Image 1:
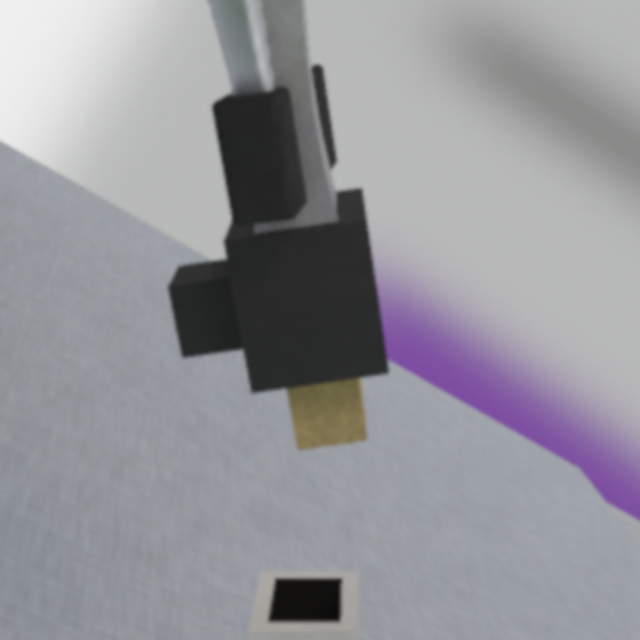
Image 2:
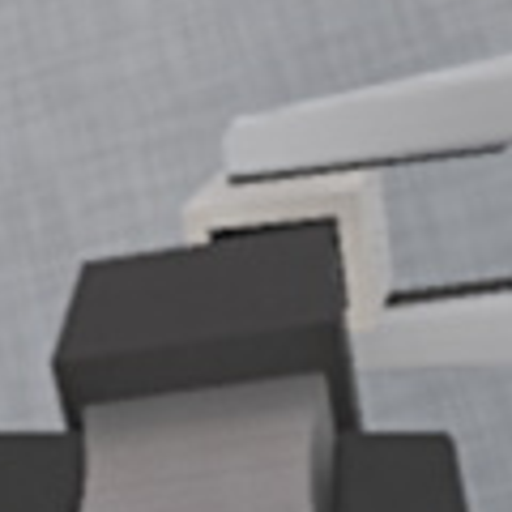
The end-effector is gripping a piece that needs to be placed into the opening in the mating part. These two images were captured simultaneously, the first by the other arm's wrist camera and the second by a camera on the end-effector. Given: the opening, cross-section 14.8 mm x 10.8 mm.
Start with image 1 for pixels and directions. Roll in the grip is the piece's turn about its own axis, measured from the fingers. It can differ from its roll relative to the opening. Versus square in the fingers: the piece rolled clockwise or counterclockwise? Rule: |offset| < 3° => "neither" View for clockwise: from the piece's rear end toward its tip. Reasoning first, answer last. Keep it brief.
Across its tip, its midline runs from (300, 431) to (364, 421)
Square in the fingers, that would run from (301, 428) to (364, 423)
So it's rolled about 9° counterclockwise
So: counterclockwise

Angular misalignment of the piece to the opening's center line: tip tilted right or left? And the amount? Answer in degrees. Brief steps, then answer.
Tip at (332, 426)
50 mm back along its center line: (278, 96)
If it were straight, that would be at (330, 90)
The difference has a component of 51.3 px left
At about 7.1 px/mm, that's 51.3 / 7.1 = 7.2 mm
Its rear end leans asin(7.2 / 50) = 8° that way, so its tip points right
So: right, 8°

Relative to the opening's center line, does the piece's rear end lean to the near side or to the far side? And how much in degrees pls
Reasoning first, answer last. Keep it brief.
If it were straight, the piece would be seen about 72° from end-on
It's seen about 66° from end-on
Its rear end leans 72 - 66 = 6° to the near side, so its tip points to the far side
So: near side, 6°

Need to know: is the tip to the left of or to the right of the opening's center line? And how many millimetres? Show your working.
Tip at (332, 426), opening at (306, 599)
Gap along the axis ≈ 27.6 mm
Pushed straight in, it lands at (333, 598)
Its miss has a component of 27.0 px right
Scale that way ≈ 6.48 px/mm
Offset = 27.0 / 6.48 = 4.2 mm
So: right, 4.2 mm
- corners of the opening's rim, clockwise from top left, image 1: (275, 577), (342, 577), (341, 622), (267, 622)
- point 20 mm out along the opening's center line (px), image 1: (305, 475)
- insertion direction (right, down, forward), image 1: [0.00, 0.99, 0.14]
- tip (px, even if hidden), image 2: (229, 295)
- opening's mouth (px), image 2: (278, 269)
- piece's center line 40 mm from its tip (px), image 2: (211, 495)
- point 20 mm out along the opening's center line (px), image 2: (249, 316)
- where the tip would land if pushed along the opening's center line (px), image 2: (272, 232)
